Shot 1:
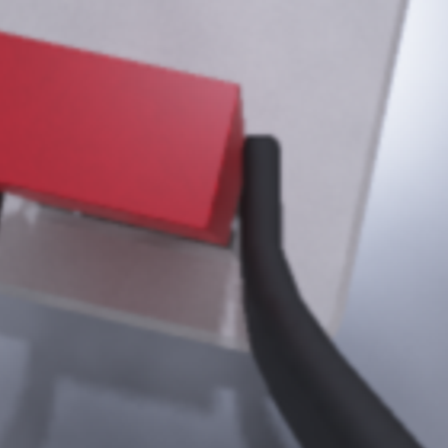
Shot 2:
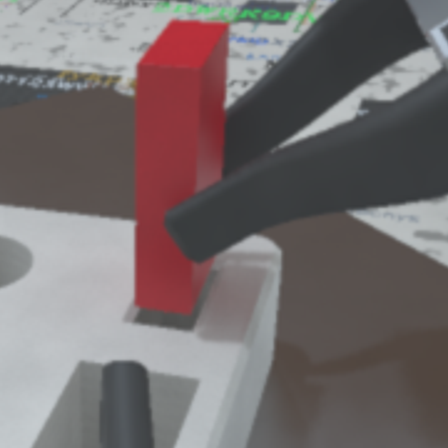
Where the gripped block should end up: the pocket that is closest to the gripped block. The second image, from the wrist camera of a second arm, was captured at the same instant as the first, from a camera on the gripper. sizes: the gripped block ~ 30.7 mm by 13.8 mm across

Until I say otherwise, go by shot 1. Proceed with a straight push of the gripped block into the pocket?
Yes. It's lined up and straight, so slide it straight in.
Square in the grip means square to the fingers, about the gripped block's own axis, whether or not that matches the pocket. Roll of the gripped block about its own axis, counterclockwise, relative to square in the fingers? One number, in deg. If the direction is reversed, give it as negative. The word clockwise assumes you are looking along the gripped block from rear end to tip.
-13
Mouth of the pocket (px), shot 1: [142, 181]
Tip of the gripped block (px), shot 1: [140, 179]
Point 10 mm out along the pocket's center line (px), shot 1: [134, 174]
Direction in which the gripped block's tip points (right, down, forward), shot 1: [0.02, 0.13, 0.99]
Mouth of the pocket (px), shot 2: [176, 290]
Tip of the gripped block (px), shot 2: [177, 279]
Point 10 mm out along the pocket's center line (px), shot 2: [177, 254]
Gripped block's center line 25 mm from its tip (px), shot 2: [180, 187]
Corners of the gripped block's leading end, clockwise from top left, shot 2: [165, 247], [217, 254], [190, 315], [134, 307]
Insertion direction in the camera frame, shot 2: [0.05, 0.82, 0.57]
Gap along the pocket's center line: 3.0 mm
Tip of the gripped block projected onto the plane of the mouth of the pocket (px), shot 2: [176, 290]
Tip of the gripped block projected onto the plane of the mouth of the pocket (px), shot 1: [142, 181]
